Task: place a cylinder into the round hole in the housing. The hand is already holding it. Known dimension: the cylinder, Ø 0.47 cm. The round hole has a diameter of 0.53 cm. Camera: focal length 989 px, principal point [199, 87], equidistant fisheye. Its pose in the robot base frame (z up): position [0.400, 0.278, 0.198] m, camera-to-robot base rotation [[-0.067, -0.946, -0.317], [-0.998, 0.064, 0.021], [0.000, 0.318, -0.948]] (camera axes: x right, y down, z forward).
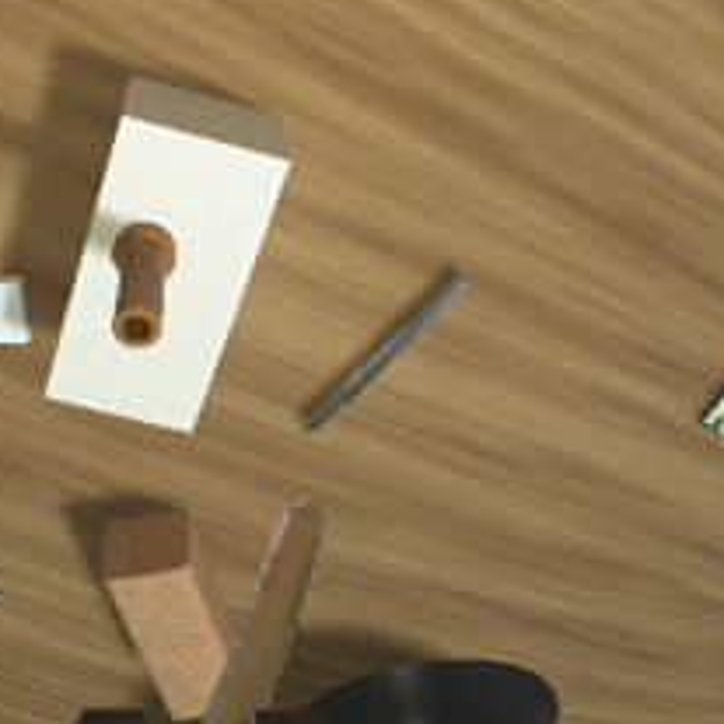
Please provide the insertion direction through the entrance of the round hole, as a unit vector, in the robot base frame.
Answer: [0.00, 0.00, -1.00]

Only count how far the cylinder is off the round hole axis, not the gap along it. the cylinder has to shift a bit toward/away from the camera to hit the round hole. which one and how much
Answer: away, 24 mm

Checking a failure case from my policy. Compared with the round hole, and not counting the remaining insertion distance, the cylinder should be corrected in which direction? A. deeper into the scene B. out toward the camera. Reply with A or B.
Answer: A

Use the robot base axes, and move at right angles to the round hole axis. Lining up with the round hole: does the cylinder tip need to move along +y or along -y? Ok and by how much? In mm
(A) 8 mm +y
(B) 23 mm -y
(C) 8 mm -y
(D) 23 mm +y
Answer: D

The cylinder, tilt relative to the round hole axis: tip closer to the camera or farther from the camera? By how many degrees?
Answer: 0°

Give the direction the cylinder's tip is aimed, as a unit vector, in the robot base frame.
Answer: [-0.01, -0.30, -0.95]

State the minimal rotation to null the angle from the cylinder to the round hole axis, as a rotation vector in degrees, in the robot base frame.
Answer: [18, -1, 0]

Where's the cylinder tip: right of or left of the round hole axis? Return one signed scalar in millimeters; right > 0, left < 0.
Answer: 22

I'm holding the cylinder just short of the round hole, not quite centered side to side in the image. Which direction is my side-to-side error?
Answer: Rightward.

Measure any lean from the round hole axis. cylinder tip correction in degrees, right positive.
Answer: -18

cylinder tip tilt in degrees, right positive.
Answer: 18

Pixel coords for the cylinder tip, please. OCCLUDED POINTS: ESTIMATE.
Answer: [310, 506]

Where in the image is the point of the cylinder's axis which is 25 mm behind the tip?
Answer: [241, 700]

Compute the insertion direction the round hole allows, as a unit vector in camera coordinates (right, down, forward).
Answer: [0.00, -0.32, 0.95]

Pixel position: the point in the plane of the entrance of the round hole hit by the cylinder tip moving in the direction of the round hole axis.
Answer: [267, 205]
